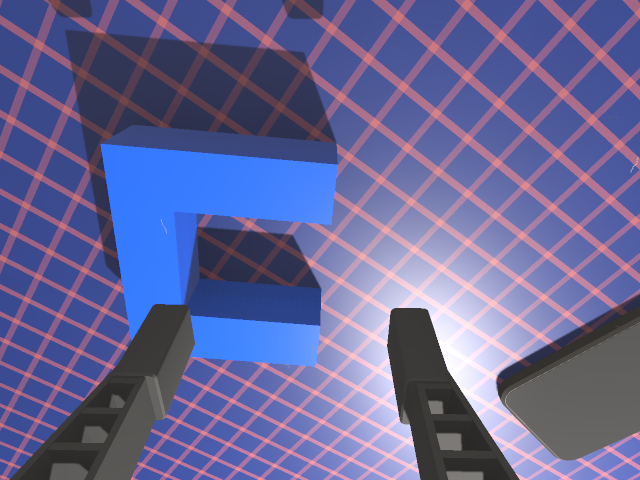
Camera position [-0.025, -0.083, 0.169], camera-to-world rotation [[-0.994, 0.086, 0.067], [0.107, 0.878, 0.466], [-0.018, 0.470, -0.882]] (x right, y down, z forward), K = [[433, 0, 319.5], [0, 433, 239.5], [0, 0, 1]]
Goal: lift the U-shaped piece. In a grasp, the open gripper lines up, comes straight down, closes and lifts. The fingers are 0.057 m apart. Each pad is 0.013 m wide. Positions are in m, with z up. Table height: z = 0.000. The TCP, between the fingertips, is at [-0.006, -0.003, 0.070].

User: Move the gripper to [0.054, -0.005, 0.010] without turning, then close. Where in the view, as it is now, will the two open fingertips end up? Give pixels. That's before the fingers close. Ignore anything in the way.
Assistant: [92, 240] and [228, 242]

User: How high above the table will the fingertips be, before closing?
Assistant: 0.010 m

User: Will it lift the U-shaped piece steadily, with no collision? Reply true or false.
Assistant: true

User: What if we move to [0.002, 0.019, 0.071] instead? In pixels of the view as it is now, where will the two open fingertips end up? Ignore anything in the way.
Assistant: [183, 383] and [365, 387]

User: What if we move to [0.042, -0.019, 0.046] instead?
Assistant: [56, 250] and [229, 252]

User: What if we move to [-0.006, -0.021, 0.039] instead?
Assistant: [204, 221] and [375, 224]

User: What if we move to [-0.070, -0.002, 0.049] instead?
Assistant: [402, 271] and [580, 273]

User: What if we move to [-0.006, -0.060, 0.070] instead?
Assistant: [131, 127] and [380, 129]

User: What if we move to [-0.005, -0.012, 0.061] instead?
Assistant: [191, 280] and [381, 283]

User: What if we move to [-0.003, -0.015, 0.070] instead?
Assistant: [171, 290] and [376, 293]
